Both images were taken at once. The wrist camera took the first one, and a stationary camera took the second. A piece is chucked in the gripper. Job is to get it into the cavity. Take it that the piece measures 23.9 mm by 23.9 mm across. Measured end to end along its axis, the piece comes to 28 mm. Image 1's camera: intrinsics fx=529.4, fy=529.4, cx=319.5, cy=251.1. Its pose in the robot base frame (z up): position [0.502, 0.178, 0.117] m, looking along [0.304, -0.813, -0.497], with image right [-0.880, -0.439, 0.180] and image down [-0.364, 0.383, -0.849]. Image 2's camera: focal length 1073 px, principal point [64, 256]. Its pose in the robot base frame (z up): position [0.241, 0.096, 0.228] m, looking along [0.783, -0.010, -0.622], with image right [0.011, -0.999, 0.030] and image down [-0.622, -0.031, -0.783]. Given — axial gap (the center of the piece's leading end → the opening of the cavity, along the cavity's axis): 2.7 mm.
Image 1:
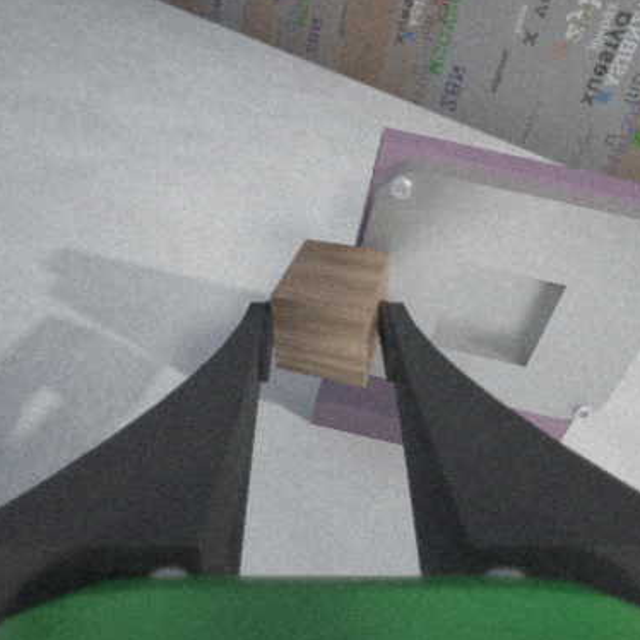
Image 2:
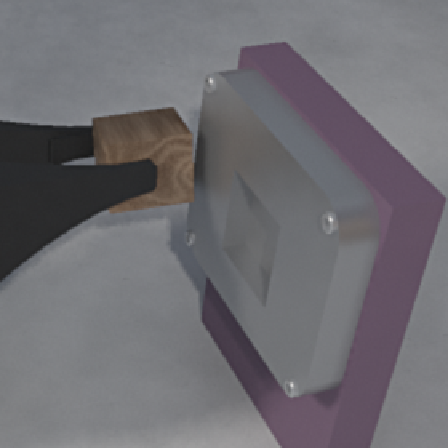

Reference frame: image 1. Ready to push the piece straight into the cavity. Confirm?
No. Swing the piece's rear end 10° right and 2° towards the camera, pivoting on its leading end. Roll it 11° clockwise, as seen from its rear end. Move the piece 41.1 mm right and 16.6 mm away from the camera. Then slide it straight in.
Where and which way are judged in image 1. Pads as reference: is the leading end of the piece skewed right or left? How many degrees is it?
Right, 17°
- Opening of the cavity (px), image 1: [493, 316]
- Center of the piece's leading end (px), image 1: [347, 279]
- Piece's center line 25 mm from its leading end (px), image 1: [321, 335]
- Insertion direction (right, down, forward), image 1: [0.13, -0.48, 0.87]
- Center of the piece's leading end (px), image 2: [184, 153]
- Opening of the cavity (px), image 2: [249, 238]
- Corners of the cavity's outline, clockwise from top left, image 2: [234, 168], [280, 226], [264, 308], [222, 247]
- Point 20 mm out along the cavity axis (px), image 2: [188, 249]
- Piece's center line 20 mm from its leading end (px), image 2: [124, 161]
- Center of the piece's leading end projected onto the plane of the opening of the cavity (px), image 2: [191, 152]
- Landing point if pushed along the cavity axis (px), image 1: [347, 274]
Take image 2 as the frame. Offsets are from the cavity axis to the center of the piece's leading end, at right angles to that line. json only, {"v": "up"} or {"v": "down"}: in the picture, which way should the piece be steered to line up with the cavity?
{"v": "down"}
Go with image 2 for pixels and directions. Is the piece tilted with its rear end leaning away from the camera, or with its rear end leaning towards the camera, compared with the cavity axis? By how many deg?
Away, 10°
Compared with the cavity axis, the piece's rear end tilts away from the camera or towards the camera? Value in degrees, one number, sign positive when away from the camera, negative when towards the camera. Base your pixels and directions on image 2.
10
